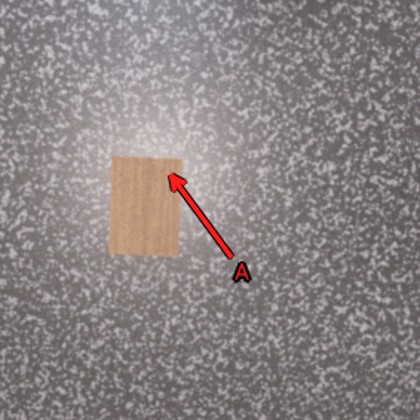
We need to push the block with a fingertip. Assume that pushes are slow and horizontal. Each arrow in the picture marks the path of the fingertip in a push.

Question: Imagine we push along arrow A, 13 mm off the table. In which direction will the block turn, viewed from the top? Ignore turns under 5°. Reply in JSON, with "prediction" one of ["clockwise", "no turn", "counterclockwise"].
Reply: {"prediction": "counterclockwise"}
